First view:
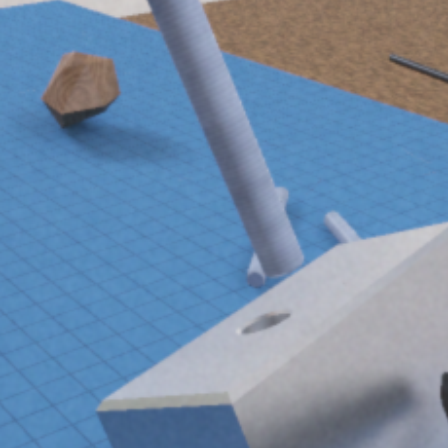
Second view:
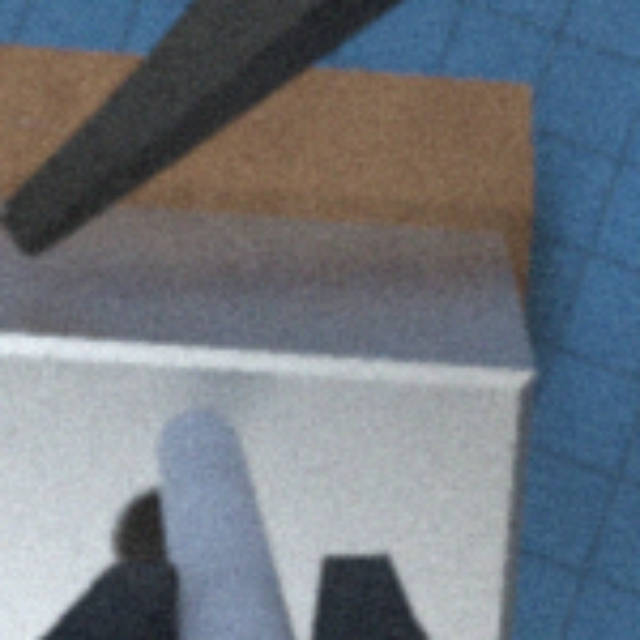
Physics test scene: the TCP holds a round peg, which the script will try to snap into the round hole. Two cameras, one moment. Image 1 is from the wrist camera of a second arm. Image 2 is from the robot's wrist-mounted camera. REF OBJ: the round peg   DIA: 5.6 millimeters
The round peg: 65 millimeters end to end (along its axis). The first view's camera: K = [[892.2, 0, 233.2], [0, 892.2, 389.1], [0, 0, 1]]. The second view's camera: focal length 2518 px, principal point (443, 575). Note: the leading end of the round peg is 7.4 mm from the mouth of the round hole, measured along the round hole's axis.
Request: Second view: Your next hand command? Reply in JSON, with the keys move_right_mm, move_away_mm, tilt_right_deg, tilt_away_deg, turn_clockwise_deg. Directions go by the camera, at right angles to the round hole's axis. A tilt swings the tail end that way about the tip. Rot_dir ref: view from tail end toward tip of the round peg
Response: {"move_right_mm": 0.2, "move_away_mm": 8.9, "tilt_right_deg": -6, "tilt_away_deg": 4, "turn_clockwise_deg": 0}

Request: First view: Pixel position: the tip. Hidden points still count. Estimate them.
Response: (285, 269)

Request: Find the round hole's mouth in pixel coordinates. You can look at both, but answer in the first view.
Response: (264, 321)

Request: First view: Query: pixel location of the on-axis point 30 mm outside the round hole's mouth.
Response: (186, 114)

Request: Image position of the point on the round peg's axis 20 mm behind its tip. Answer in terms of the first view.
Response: (224, 124)

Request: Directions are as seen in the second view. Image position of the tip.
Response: (198, 449)

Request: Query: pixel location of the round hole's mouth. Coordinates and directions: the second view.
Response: (173, 542)

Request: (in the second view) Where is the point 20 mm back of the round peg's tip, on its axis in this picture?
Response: (213, 524)

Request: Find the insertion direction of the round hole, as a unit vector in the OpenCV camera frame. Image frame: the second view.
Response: [-0.02, -0.30, 0.95]

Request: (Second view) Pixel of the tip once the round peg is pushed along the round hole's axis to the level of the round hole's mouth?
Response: (207, 422)

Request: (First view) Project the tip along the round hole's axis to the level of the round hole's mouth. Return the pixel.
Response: (304, 320)

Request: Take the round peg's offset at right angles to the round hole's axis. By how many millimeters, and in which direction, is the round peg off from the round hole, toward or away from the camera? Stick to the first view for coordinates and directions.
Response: 7.3 mm toward the camera

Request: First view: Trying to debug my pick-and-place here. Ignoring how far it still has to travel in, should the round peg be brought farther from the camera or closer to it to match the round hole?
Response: Farther

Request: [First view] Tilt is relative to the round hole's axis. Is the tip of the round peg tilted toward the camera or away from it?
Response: away

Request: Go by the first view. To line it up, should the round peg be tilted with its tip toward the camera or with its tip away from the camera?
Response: Tilt it 7° with its tip toward the camera.
